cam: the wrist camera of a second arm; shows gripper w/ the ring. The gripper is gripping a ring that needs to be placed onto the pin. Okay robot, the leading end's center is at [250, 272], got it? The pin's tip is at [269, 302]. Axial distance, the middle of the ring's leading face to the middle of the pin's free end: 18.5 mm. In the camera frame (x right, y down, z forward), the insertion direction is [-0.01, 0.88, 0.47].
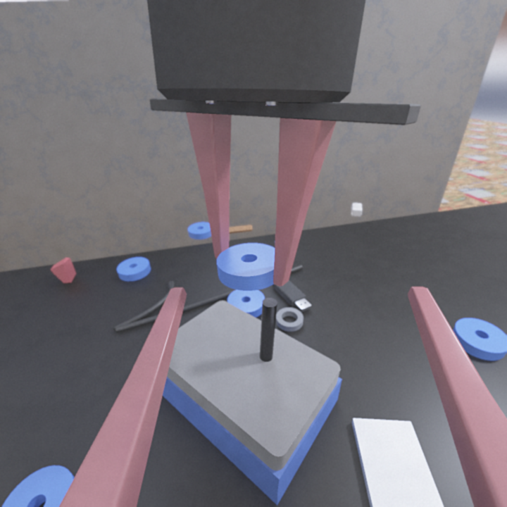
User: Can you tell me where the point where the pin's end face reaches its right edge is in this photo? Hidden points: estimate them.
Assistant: [277, 302]

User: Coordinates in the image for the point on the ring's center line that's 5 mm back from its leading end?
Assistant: [249, 265]

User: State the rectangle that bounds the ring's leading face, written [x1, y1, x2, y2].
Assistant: [218, 256, 281, 291]

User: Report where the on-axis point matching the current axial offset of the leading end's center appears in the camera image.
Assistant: [271, 277]

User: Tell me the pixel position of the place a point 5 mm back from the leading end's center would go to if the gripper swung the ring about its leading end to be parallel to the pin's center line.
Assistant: [250, 265]

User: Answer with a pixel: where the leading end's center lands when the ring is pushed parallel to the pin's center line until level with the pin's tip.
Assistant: [249, 296]

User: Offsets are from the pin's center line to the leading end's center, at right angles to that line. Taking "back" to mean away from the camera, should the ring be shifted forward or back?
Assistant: forward

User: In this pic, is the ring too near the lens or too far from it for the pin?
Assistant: Too far

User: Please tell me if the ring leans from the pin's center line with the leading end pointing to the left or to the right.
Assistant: Right

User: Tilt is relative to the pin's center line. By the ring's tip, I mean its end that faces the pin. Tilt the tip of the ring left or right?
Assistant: Left
